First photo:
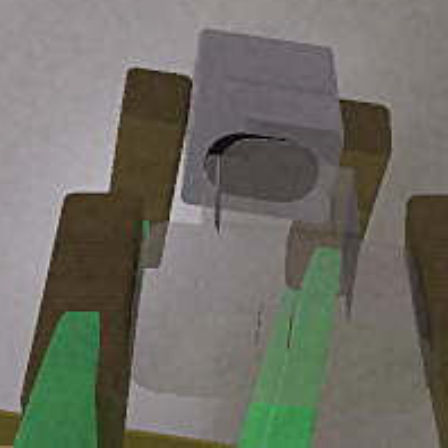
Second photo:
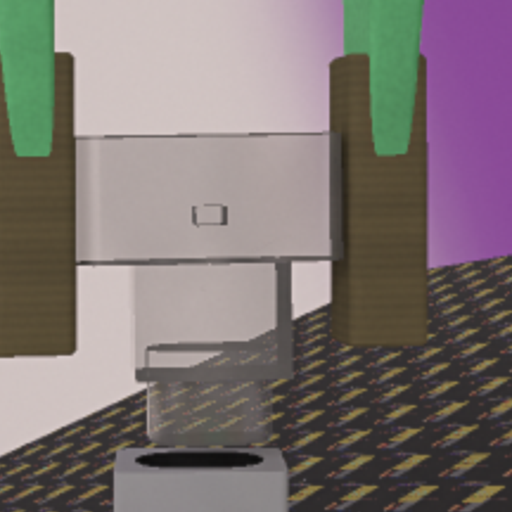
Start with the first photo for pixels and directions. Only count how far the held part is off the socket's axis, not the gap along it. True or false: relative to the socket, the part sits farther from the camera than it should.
False

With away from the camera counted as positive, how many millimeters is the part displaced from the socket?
-1.0 mm

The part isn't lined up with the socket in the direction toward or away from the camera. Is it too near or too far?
Too near

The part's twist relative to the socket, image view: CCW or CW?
CCW

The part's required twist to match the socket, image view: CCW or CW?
CW

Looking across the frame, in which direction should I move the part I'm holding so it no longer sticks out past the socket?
To the left.

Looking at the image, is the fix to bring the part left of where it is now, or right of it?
The fix is to bring it left.

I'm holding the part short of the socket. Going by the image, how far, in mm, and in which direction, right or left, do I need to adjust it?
1.5 mm, left

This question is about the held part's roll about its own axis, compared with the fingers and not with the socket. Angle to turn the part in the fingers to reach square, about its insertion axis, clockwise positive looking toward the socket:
-5°
